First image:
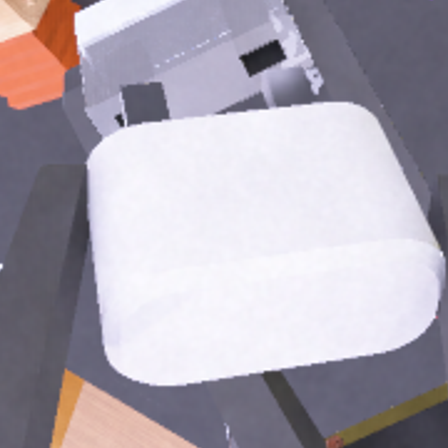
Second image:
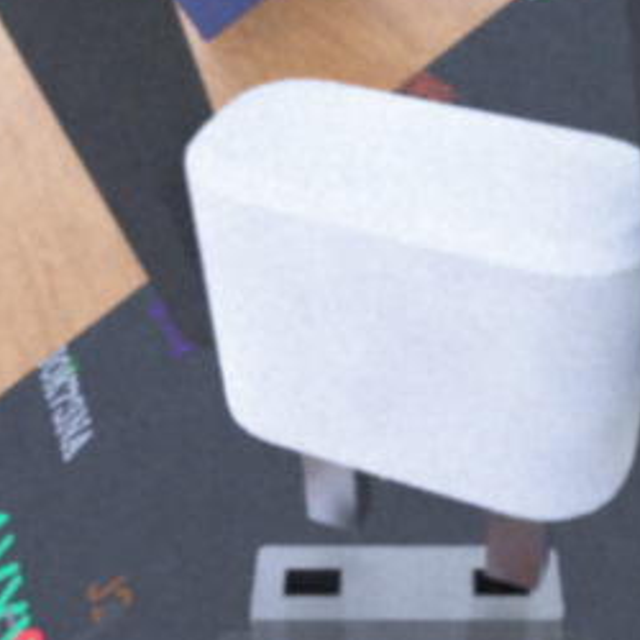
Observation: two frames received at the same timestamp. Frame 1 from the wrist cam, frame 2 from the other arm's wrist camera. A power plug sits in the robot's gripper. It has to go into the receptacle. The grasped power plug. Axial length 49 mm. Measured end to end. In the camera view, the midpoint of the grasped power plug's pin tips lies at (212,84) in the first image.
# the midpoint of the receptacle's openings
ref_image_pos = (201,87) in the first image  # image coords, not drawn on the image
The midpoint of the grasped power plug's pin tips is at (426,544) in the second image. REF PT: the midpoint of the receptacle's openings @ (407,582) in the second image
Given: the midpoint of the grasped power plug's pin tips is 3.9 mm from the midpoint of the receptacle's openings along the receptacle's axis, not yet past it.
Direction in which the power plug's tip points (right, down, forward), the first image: [-0.21, -0.57, 0.79]
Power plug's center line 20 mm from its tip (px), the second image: (426,415)
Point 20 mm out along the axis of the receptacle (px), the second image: (407,454)
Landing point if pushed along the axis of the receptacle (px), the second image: (426,567)
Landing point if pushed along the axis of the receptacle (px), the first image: (208,70)
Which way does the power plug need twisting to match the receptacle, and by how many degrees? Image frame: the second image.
Counterclockwise, 24°
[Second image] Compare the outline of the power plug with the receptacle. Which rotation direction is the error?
Clockwise
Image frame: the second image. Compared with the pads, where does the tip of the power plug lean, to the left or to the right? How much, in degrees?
13° left
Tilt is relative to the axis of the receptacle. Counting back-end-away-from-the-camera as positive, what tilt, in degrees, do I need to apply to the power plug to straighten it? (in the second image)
2 degrees
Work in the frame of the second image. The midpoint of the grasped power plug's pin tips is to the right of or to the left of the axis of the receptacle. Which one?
Right
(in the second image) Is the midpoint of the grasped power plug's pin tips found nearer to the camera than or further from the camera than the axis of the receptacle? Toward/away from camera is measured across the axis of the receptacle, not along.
Further
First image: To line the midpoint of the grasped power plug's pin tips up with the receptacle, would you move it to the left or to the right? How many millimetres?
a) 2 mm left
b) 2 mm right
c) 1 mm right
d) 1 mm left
a
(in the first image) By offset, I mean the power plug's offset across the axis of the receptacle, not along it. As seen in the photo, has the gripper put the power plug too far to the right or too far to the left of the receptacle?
It has put it too far to the right.
